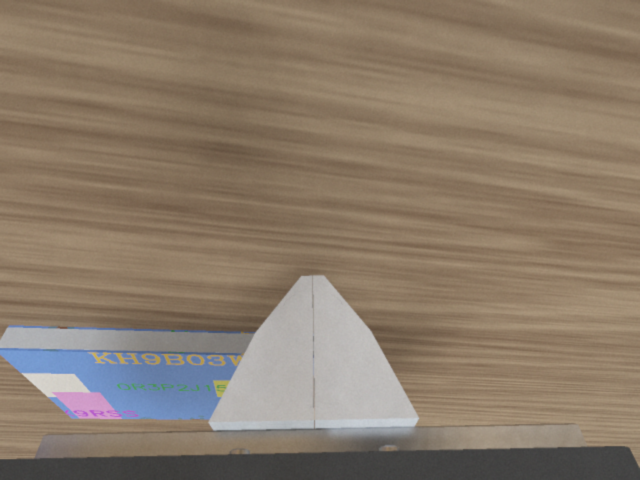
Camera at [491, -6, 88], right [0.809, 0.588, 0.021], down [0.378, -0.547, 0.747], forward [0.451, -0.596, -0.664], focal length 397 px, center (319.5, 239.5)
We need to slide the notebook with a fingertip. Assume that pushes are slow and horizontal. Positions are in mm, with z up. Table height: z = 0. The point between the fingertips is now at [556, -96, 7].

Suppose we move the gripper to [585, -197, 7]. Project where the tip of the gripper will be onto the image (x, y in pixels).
[246, 390]

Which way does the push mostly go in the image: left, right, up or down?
down

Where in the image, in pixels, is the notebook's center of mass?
[181, 380]

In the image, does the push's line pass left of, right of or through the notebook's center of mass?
Right of it

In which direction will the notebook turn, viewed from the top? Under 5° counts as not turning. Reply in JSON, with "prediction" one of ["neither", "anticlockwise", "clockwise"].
{"prediction": "clockwise"}

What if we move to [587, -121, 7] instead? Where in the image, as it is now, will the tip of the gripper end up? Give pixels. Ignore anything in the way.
[339, 332]

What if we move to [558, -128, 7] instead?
[269, 320]

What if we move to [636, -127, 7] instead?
[412, 366]

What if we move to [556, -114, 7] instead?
[284, 303]

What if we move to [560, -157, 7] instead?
[241, 350]

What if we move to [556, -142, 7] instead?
[249, 333]

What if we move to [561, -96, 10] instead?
[324, 291]

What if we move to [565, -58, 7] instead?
[410, 227]
